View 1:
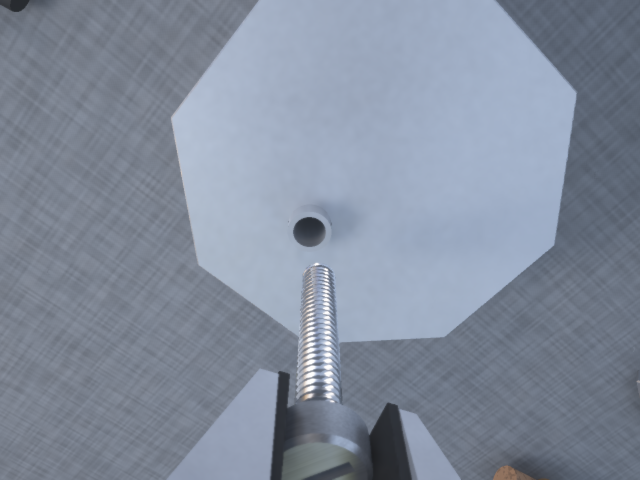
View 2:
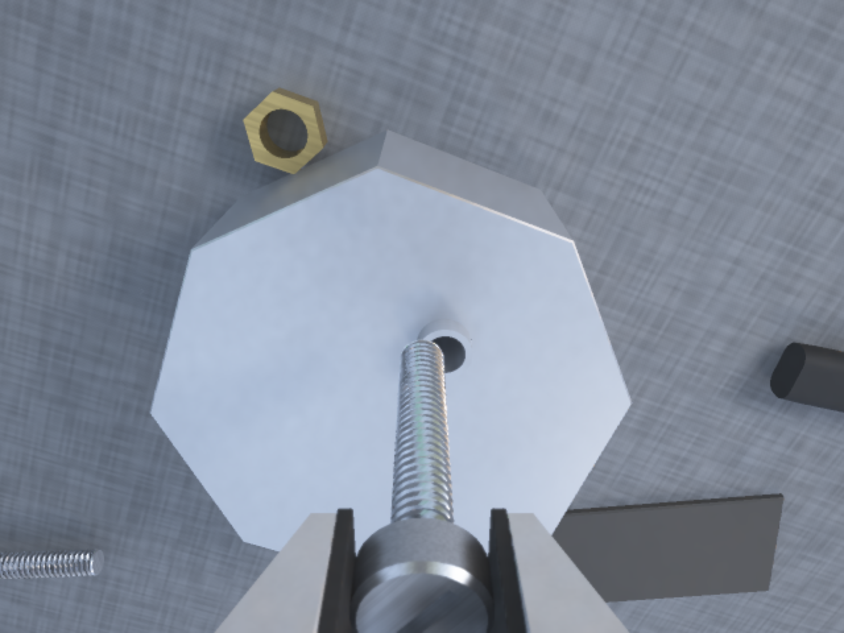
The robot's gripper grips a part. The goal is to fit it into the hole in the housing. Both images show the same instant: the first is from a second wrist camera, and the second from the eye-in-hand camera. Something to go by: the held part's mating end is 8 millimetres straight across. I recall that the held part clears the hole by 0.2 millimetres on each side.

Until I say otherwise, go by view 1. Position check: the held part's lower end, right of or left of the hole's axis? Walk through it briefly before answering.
Tip at [318, 276], hole at [309, 232]
Gap along the axis ≈ 11.1 mm
Pushed straight in, it lands at [319, 255]
Its miss has a component of 10.0 px right
Scale that way ≈ 3.91 px/mm
Offset = 10.0 / 3.91 = 2.6 mm
Final answer: right
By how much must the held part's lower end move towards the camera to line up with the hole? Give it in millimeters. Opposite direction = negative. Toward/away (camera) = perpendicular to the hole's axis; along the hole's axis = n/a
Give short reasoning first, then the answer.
View 1: tip at [318, 276], hole at [309, 232]
View 2: tip at [422, 357], hole at [444, 354]
Let g be the gap along the axis, d the offset away from view 1's camera, and s the offset to the right in view 1
s ≈ 2.6 mm
In view 1 it looks 10.5 mm out along the axis: 0.41 g + 0.91 d - 0.02 s = 10.5
In view 2 it looks 0.3 mm out along the axis: 0.47 g - 0.85 d + 0.22 s = 0.3
Solving: g = 11.2 mm, d = 6.5 mm
Final answer: 6.5
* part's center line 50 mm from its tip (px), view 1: [318, 439]
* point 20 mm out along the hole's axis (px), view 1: [307, 269]
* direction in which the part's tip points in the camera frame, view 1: [0.00, -0.42, 0.91]
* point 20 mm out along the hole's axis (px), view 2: [448, 410]
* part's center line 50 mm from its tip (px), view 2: [422, 570]
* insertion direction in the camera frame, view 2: [0.00, -0.42, 0.91]
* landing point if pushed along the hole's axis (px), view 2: [422, 330]
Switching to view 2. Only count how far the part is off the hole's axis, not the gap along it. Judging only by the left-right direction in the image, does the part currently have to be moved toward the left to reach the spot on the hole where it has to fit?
No
